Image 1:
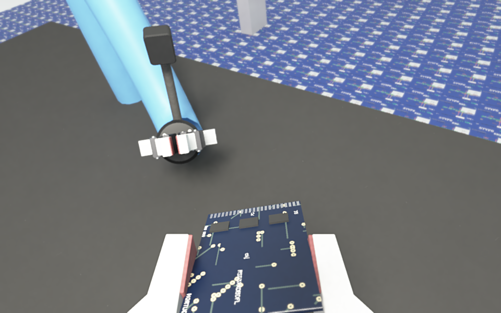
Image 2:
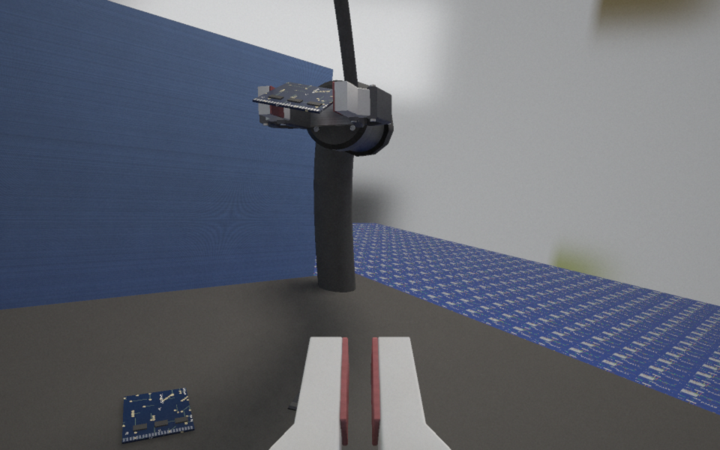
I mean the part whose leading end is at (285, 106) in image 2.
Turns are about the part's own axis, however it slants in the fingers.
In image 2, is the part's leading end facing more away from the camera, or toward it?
Toward
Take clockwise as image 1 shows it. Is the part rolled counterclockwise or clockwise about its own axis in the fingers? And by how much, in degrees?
Counterclockwise, 12°
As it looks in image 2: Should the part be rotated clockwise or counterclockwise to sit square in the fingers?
Counterclockwise
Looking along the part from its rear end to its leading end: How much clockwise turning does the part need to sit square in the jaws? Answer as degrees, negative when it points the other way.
12
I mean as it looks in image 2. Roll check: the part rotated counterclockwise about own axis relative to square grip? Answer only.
No
